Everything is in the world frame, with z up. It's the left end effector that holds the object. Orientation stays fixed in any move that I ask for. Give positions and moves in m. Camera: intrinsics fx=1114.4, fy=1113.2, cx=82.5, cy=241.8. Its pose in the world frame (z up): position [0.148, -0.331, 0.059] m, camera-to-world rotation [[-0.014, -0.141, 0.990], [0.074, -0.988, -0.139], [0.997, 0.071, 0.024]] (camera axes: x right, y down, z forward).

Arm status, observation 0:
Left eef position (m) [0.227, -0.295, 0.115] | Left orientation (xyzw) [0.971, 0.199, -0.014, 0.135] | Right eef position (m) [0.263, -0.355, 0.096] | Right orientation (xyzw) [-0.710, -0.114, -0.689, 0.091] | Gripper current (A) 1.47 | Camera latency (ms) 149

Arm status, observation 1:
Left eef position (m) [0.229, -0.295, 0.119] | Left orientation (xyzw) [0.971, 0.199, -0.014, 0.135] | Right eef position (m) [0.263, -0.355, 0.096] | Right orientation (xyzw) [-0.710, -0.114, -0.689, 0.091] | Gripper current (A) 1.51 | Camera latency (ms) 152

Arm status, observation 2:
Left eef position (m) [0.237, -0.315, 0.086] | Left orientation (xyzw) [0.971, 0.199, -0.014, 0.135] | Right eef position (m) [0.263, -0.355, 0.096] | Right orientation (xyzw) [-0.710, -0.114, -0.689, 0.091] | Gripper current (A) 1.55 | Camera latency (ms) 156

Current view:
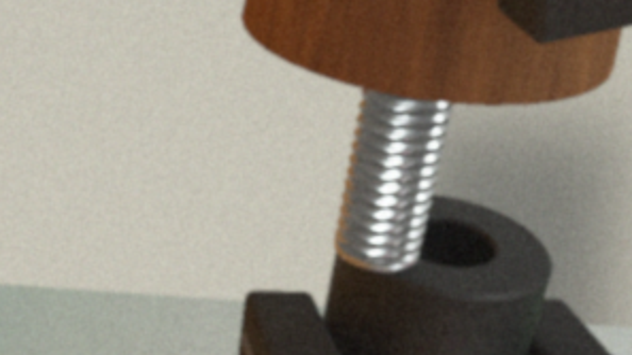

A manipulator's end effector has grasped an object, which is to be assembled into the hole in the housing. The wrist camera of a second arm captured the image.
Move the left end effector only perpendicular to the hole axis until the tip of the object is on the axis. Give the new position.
[0.240, -0.314, 0.093]
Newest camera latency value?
156 ms
